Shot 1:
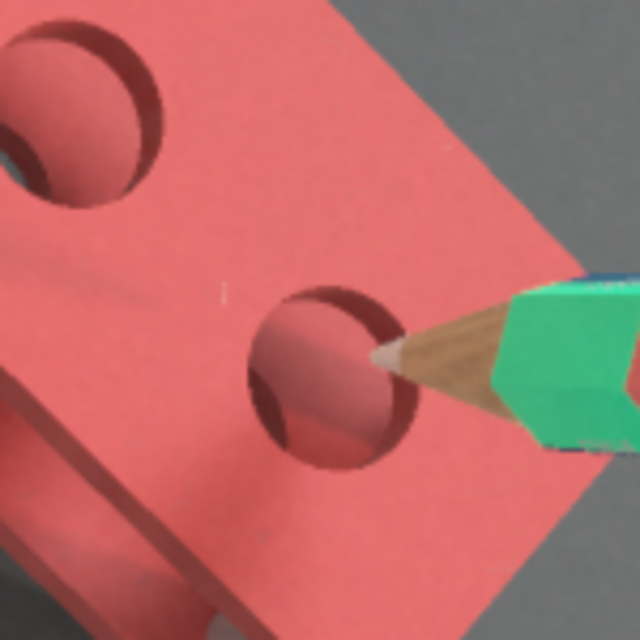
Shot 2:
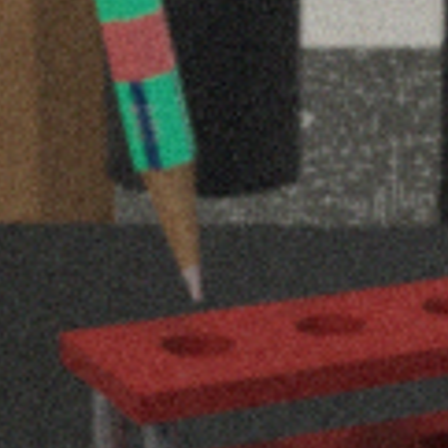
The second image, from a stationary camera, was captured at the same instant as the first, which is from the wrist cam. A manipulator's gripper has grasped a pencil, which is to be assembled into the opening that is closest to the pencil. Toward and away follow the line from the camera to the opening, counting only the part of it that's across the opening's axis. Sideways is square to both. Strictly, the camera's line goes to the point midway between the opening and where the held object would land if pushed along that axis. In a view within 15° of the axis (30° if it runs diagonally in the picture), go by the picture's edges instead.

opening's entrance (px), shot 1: (334, 378)
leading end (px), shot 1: (377, 356)
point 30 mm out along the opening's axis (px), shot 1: (548, 281)
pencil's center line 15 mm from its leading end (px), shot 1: (504, 359)
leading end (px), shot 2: (197, 299)
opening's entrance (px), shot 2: (197, 345)
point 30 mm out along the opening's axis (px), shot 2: (194, 147)
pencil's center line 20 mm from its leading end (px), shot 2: (167, 170)
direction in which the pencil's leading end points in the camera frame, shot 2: [0.19, 0.92, 0.34]
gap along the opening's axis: 7.1 mm
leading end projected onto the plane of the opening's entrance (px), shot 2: (198, 344)
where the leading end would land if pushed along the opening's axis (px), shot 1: (332, 377)
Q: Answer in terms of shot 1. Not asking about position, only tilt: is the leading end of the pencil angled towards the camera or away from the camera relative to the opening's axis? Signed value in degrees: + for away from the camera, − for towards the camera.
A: -0.4
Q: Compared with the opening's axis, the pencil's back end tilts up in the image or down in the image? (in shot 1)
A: down
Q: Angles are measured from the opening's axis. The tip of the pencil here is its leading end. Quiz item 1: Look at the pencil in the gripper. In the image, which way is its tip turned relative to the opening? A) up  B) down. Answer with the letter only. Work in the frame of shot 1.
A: A
